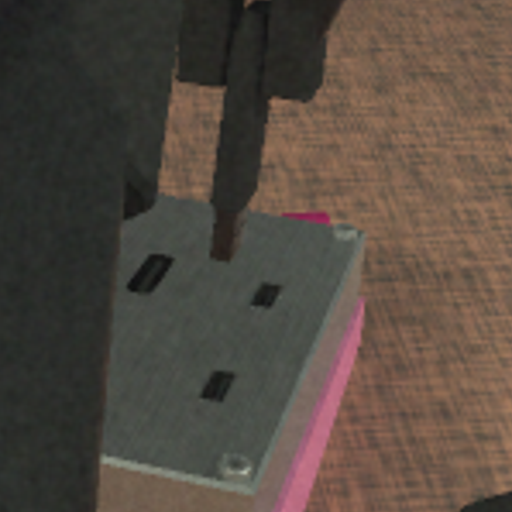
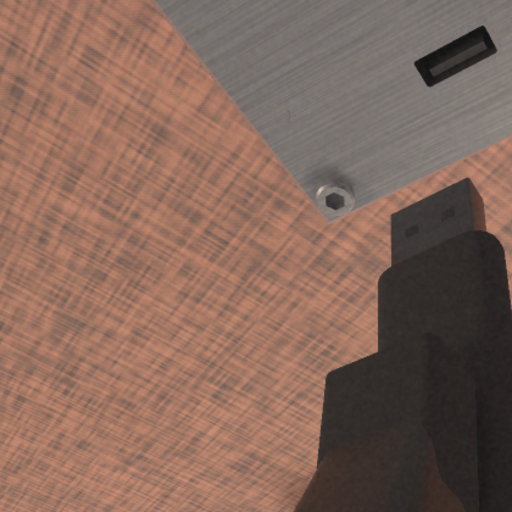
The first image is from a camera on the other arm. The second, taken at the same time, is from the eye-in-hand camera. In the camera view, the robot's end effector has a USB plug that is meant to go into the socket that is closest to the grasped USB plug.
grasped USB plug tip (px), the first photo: (226, 250)
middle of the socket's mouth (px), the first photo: (217, 385)
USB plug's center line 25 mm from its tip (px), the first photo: (242, 139)
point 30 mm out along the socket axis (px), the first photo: (227, 266)
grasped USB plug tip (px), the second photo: (436, 207)
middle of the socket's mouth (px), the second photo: (455, 57)
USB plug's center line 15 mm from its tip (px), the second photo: (441, 283)
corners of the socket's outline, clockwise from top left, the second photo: (412, 62), (483, 24), (498, 51), (428, 88)
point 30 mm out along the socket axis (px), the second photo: (457, 170)
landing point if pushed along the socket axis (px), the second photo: (437, 68)
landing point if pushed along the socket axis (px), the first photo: (215, 393)
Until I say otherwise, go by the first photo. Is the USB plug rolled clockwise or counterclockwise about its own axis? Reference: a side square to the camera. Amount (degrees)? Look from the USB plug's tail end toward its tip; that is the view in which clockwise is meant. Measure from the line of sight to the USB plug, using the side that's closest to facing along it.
Hard to tell from this view: somewhere between 25° clockwise and 3° counterclockwise. A closer look or another angle would help.
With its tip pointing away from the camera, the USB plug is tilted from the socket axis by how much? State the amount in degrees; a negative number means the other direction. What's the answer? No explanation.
-1
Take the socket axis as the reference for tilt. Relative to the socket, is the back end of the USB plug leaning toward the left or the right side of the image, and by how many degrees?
Toward the right side, 2 degrees
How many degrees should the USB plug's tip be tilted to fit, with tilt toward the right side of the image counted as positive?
2°
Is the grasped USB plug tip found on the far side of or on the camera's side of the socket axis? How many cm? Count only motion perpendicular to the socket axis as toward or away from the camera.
camera's side, 0.3 cm
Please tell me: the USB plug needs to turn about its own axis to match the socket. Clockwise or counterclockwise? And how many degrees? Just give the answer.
0°
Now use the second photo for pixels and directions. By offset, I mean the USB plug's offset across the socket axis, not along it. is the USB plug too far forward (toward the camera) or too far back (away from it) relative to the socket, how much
too far back, 2 mm
